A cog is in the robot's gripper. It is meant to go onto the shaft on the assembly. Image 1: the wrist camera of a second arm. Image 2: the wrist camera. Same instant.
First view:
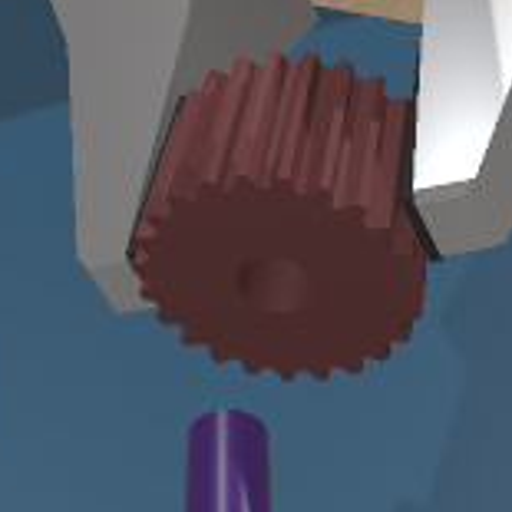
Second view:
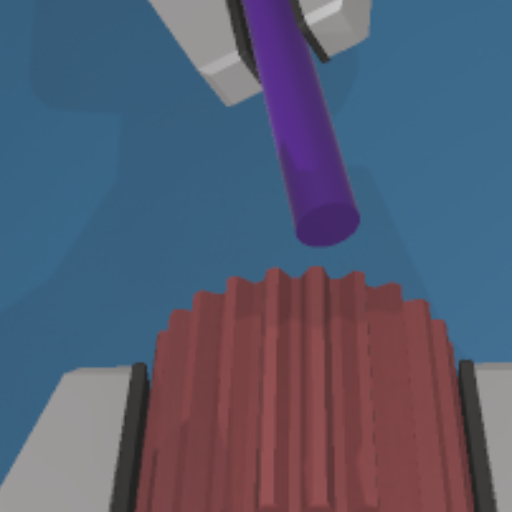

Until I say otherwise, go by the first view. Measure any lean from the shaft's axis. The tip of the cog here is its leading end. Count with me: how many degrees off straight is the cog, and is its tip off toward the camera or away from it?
4 degrees, away from the camera.
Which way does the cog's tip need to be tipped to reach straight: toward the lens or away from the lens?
Toward the lens, by 4°.
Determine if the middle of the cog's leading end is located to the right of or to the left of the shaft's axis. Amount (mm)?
right, 4.1 mm
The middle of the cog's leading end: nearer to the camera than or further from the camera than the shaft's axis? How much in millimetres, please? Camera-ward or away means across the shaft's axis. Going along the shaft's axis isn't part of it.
nearer, 3.5 mm
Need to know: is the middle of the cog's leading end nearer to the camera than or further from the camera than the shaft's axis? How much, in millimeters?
nearer, 3.5 mm
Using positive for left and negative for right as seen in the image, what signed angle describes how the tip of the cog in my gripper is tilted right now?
11°
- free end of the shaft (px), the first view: (227, 438)
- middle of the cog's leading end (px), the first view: (275, 285)
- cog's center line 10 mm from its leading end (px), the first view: (292, 203)
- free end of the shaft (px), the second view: (328, 225)
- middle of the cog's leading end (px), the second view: (304, 357)
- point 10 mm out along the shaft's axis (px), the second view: (353, 319)
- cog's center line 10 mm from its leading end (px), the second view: (304, 485)
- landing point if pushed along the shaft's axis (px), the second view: (275, 225)
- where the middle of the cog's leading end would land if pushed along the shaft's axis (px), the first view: (280, 406)
